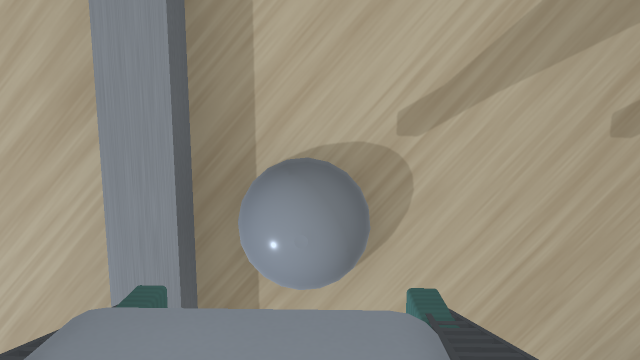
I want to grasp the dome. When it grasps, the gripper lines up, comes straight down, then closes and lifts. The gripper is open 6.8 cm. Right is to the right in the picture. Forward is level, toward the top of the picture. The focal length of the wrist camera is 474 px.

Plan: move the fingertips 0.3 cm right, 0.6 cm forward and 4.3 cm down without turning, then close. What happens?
It slips out of the fingers as they lift.
